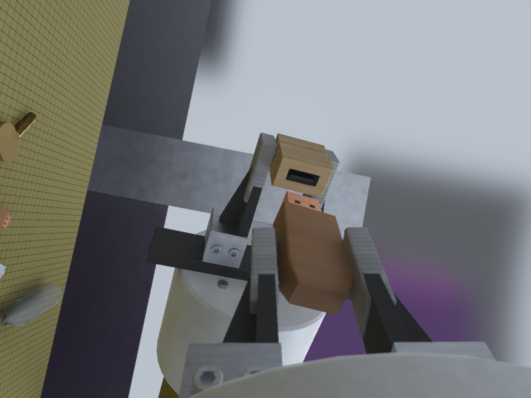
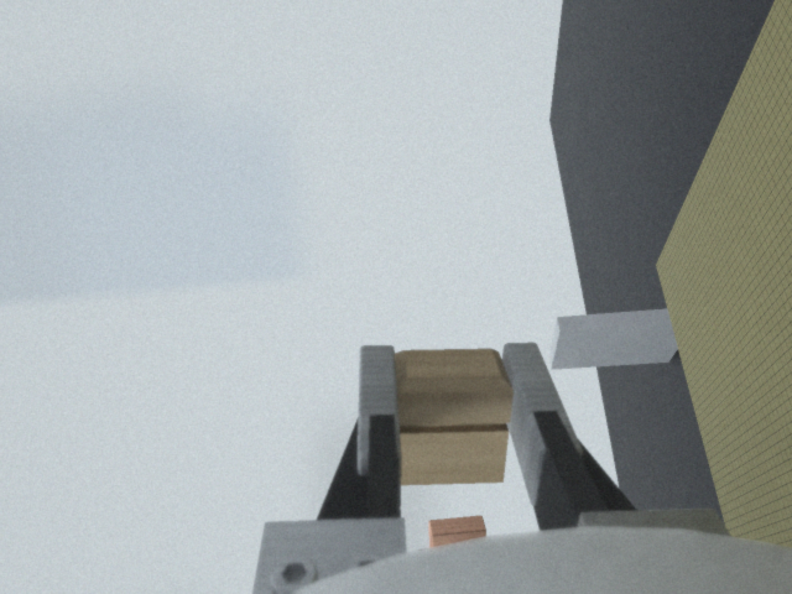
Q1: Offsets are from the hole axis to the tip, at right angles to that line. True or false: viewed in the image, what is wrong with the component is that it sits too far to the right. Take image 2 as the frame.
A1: True
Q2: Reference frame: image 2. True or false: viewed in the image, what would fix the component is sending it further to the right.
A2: False
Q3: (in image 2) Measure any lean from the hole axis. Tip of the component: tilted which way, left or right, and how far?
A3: 2° to the left
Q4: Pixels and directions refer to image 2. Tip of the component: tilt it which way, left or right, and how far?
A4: 2° to the right
